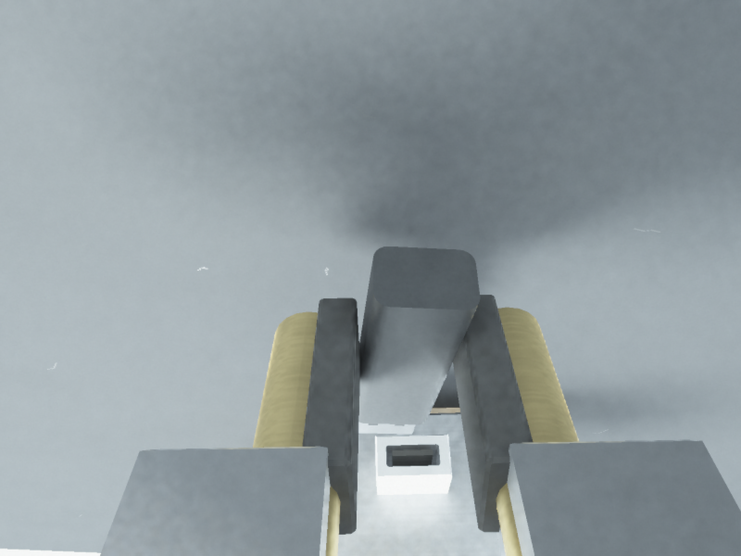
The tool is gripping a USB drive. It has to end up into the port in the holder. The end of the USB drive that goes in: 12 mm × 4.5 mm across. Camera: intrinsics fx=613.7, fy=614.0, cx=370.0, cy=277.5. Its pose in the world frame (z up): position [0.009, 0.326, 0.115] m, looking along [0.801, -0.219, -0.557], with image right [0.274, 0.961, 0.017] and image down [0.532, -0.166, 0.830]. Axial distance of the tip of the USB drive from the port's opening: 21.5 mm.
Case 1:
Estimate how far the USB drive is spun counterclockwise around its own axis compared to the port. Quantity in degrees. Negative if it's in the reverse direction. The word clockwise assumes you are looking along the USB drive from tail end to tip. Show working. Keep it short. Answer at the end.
Across its tip, its midline runs from [354, 422] to [412, 424]
Matched to the port, that would run from [354, 422] to [412, 423]
So it's rolled about 1° clockwise
Final answer: -1
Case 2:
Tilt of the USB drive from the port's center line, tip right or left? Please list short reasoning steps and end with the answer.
Tip at [383, 423]
50 mm back along its center line: [421, 292]
If it were straight, that would be at [378, 293]
The difference has a component of 43.0 px right
At about 7.19 px/mm, that's 43.0 / 7.19 = 6.0 mm
Its tail end leans asin(6.0 / 50) = 7° that way, so its tip points left
Final answer: Left
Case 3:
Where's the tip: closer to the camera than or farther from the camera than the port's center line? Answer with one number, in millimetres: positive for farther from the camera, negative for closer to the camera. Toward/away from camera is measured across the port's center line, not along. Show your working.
Tip at [383, 423], port at [412, 455]
Gap along the axis ≈ 21.5 mm
Pushed straight in, it lands at [384, 456]
Its miss has a component of 2.0 px closer to the camera
Scale that way ≈ 4.21 px/mm
Offset = 2.0 / 4.21 = 0.5 mm
Final answer: -0.5
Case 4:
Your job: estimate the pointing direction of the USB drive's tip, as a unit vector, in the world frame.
[0.93, -0.36, 0.00]
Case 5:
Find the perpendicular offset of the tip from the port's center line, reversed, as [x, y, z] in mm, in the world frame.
[1.6, 6.5, 0.0]
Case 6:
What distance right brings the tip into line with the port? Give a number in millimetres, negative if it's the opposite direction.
6.7
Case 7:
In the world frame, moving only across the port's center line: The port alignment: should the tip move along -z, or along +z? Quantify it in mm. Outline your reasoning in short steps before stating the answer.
Move right ≈ 6.7 mm, along [0.24, 0.97, 0.06]
Move farther from the camera ≈ 0.5 mm, along [0.02, 0.06, -1.00]
z: 6.7 × 0.06 + 0.5 × -1.0 = -0.1 mm
Final answer: 0.1 mm -z
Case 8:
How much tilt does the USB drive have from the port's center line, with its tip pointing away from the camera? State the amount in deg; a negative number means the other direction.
-1
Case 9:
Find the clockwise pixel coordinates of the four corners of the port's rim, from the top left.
[385, 445], [438, 444], [440, 465], [386, 466]
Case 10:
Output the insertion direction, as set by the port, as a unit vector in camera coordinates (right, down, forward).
[0.03, 0.56, 0.83]
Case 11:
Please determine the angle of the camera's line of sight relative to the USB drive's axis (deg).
22
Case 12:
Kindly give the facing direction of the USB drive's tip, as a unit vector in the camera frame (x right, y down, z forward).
[-0.09, 0.56, 0.82]
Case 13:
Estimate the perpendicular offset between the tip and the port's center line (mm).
6.7
